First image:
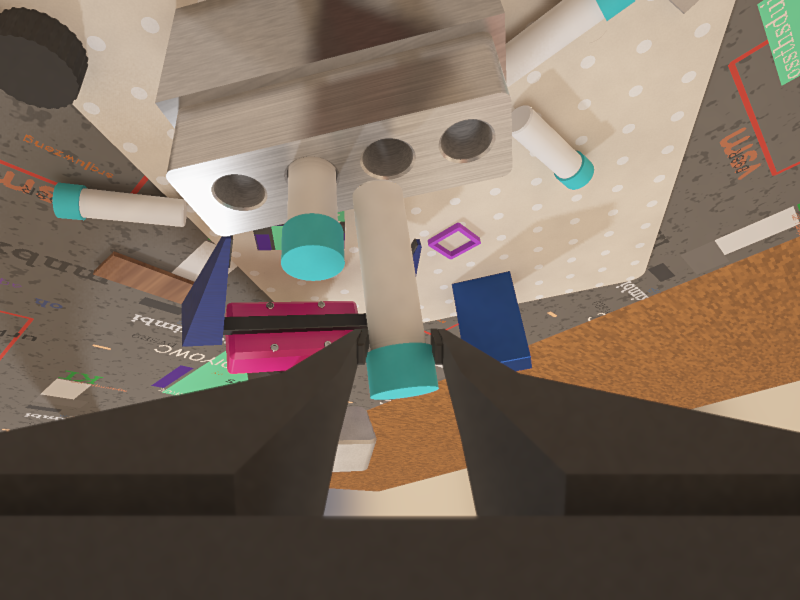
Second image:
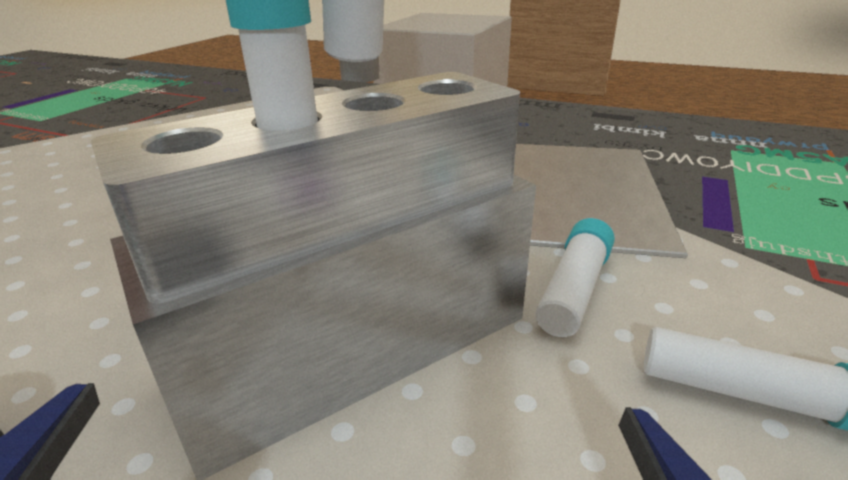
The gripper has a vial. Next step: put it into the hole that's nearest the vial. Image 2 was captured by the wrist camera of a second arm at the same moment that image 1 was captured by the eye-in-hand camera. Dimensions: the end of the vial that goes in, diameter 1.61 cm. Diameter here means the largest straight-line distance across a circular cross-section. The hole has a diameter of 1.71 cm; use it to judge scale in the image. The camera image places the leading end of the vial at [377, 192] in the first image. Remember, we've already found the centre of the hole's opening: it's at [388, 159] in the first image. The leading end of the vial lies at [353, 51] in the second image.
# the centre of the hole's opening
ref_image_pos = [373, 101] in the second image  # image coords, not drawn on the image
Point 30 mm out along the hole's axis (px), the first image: [396, 231]
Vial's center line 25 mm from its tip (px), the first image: [386, 263]
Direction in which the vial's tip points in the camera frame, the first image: [-0.13, -0.94, 0.31]
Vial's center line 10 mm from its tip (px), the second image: [353, 14]
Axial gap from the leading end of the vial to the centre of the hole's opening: 14 mm
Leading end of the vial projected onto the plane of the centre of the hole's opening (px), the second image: [357, 102]
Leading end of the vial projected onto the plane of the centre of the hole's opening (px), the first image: [374, 159]
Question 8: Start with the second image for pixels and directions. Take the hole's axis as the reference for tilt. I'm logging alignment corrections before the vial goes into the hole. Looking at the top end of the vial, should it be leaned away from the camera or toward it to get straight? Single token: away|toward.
away
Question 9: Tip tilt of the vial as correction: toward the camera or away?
As correction, the tip should be tilted 10° toward the camera.
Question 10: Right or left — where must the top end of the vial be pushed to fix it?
It must be pushed to the left.
